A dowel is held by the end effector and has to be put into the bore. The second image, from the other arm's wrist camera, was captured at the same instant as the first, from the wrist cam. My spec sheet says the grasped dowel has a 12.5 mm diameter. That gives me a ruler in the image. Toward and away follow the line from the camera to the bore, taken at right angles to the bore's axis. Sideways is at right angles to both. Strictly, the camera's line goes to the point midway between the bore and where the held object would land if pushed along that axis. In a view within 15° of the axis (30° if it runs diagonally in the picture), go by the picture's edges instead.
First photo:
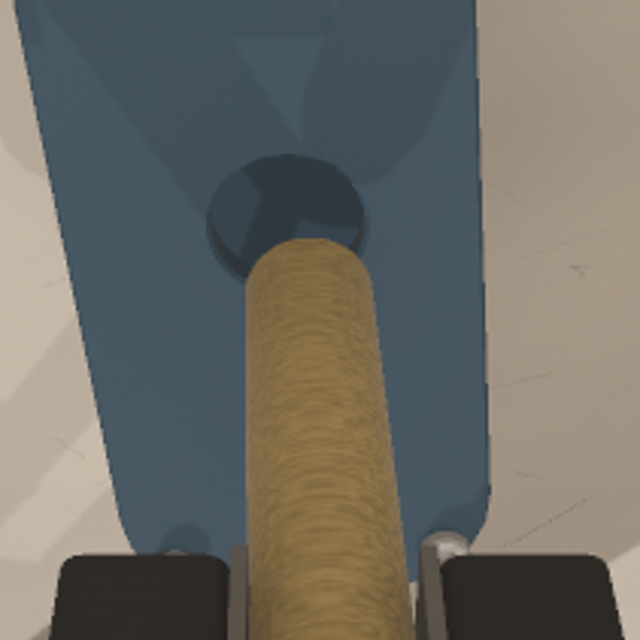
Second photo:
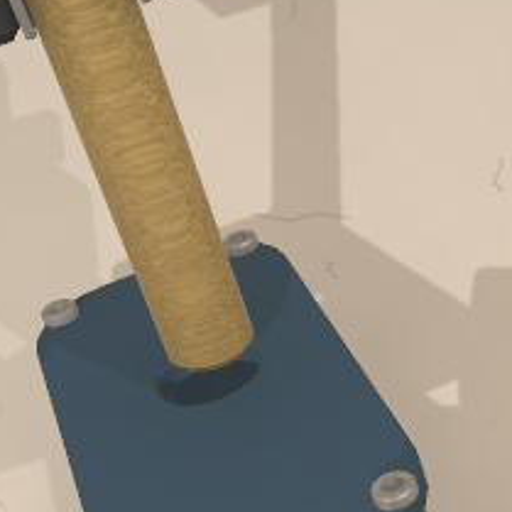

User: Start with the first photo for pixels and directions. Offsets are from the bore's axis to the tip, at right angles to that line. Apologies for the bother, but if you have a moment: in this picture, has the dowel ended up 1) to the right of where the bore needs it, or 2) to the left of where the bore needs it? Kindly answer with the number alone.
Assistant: 1
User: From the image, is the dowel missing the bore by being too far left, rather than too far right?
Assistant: No
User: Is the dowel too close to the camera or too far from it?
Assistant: Too far
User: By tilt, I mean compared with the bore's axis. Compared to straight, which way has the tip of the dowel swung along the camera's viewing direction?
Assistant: Away from the camera
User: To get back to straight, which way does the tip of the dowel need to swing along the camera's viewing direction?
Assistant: Toward the camera
